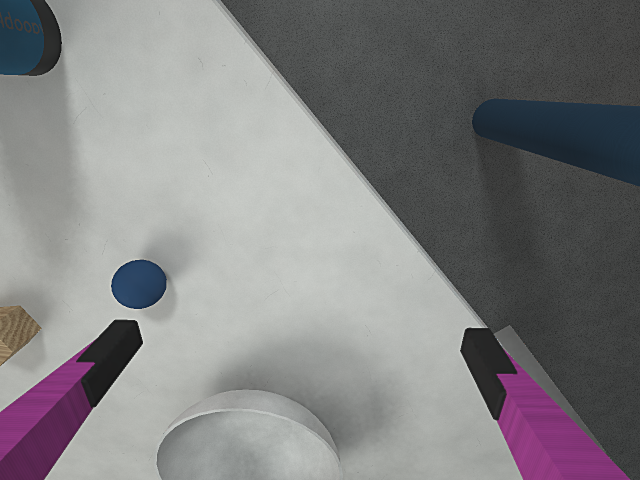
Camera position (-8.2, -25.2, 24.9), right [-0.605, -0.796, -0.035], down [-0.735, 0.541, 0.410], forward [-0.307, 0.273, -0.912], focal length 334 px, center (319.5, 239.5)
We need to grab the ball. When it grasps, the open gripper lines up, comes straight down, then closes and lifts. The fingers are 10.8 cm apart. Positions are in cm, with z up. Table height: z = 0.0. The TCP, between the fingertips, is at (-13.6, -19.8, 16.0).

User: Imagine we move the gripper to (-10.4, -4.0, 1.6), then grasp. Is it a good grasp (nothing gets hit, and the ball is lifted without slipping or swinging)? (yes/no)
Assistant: yes

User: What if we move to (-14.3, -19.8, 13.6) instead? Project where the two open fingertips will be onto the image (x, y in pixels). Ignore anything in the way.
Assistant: (184, 304) and (449, 310)

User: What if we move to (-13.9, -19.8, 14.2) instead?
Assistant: (171, 306) and (448, 312)

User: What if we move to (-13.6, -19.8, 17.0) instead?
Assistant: (125, 351) and (472, 360)

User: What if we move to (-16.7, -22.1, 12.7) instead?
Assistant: (267, 303) and (516, 308)

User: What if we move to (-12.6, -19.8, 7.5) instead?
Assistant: (207, 221) and (399, 224)

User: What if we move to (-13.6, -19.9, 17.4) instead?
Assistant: (117, 361) and (478, 371)

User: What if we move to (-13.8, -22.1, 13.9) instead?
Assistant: (214, 270) and (500, 275)
